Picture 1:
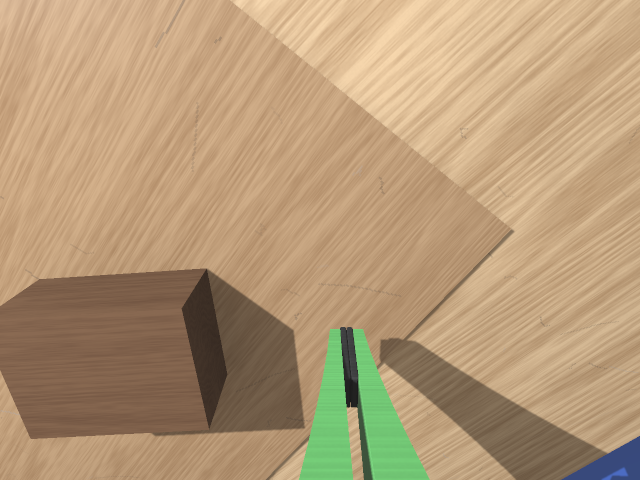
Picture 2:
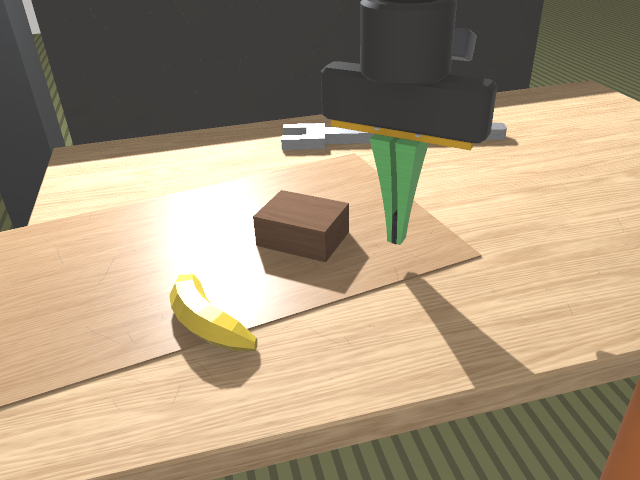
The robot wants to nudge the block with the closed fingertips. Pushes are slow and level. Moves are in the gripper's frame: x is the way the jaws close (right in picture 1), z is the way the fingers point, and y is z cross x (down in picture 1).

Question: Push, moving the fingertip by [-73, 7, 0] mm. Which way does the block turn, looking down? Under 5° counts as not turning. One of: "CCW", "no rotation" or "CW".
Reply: no rotation
